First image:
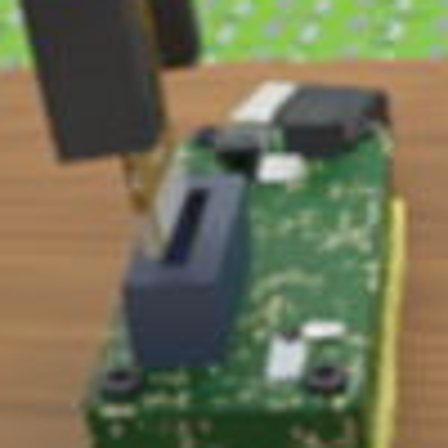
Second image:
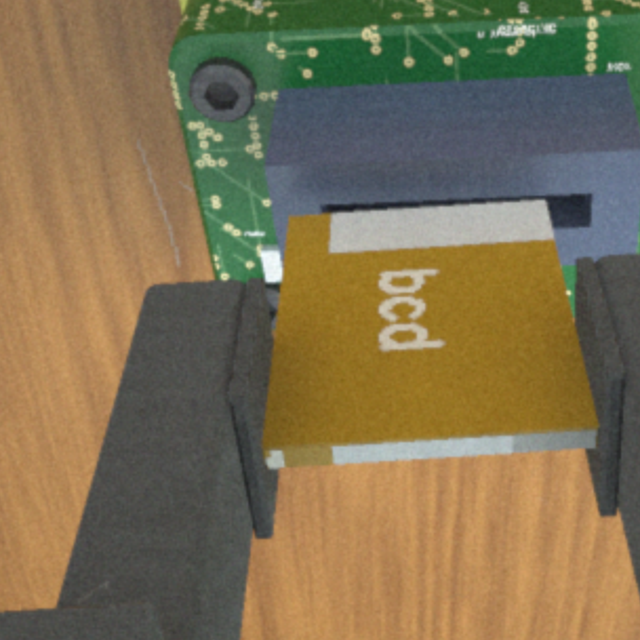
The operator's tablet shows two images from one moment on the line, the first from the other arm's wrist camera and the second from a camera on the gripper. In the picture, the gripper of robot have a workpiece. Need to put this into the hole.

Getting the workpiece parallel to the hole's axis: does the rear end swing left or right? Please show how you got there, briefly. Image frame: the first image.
Leading end at (167, 223)
10 mm back along its center line: (153, 160)
If it were straight, that would be at (159, 161)
The difference has a component of 6.4 px left
At about 6.92 px/mm, that's 6.4 / 6.92 = 0.9 mm
Its rear end leans asin(0.9 / 10) = 5° that way, so its leading end points right
So: Right

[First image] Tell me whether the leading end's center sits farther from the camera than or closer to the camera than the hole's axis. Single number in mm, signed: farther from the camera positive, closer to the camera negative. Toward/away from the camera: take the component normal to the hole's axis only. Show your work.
The first image: leading end at (167, 223), hole at (186, 225)
The second image: leading end at (417, 216), hole at (456, 216)
Let g be the gap along the axis, d the offset away from the first image's camera, and s the offset to the right in the first image
s ≈ -2.7 mm
In the first image it looks 0.7 mm out along the axis: 0.9 g + 0.44 d = 0.7
In the second image it looks -3.7 mm across the axis (right is positive): 0.98 d + 0.22 s = -3.7
Solving: g = 2.3 mm, d = -3.2 mm
So: -3.2

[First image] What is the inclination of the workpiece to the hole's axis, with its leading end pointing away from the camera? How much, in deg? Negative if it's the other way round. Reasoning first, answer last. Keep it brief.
If it were straight, the workpiece would be seen about 64° from end-on
It's seen about 68° from end-on
Its rear end leans 68 - 64 = 4° farther from the camera, so its leading end points closer to the camera
So: -4

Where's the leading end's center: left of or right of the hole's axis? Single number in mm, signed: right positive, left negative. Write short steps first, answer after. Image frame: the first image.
Leading end at (167, 223), hole at (186, 225)
Gap along the axis ≈ 2.3 mm
Pushed straight in, it lands at (169, 237)
Its miss has a component of 18.2 px left
Scale that way ≈ 6.72 px/mm
Offset = 18.2 / 6.72 = 2.7 mm
So: -2.7
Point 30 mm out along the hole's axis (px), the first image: (163, 36)
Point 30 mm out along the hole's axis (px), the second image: (466, 452)
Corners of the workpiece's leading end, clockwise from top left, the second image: (288, 215), (544, 198), (544, 218), (291, 234)
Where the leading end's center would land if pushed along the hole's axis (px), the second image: (417, 201)
